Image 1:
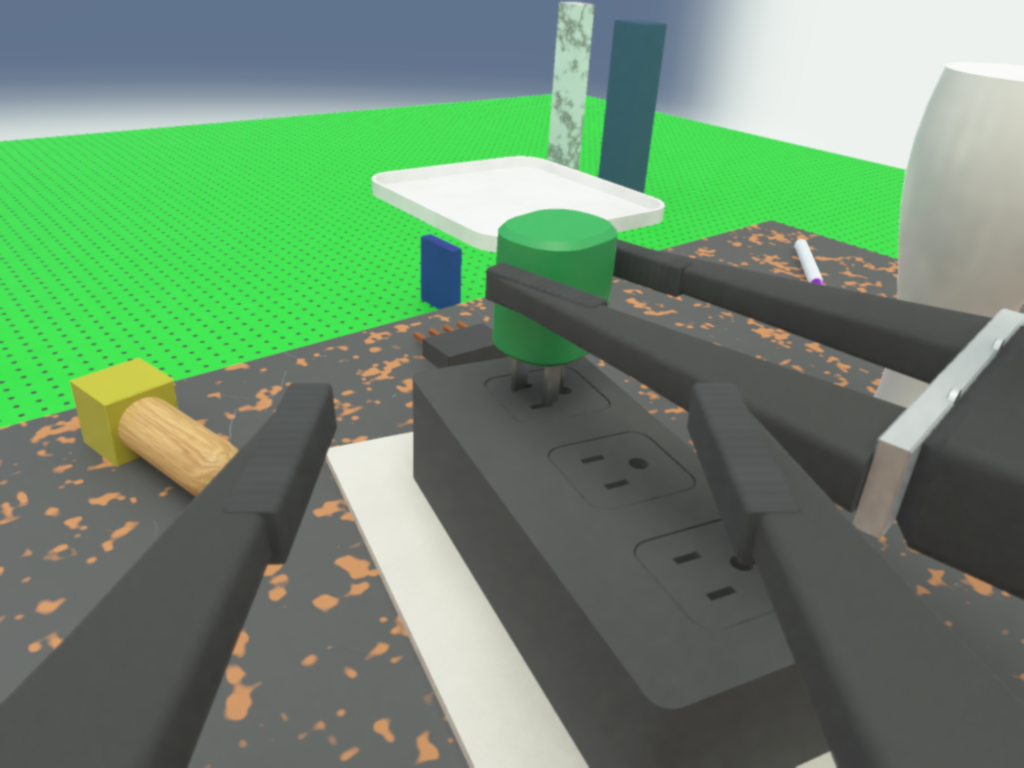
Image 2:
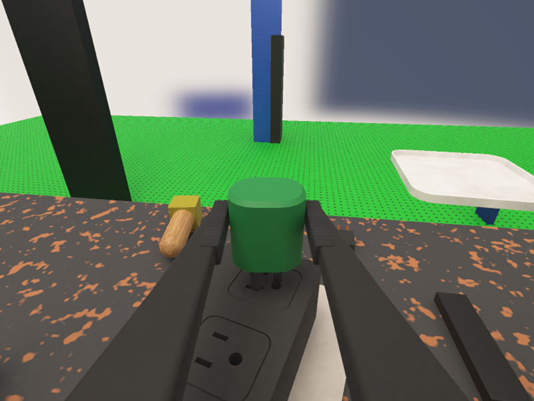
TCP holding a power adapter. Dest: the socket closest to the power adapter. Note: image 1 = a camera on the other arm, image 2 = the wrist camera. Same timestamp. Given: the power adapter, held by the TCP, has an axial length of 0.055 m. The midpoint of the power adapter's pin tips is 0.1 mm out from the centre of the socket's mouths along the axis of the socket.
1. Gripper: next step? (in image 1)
Turn the power adapter 23.3 degrees clockwise, as seen from its upper end. Shift the power adapter 0.7 mm to the right and 1.3 mm nearer to the camera. Then slide it straight in.
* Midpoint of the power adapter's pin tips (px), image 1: [544, 390]
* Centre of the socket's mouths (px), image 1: [546, 393]
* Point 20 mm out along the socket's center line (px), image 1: [551, 336]
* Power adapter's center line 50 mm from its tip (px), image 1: [557, 239]
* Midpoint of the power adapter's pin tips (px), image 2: [267, 280]
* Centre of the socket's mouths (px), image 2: [265, 282]
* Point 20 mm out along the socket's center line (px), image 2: [265, 252]
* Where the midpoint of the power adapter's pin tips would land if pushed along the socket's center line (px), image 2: [267, 280]
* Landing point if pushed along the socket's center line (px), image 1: [544, 391]
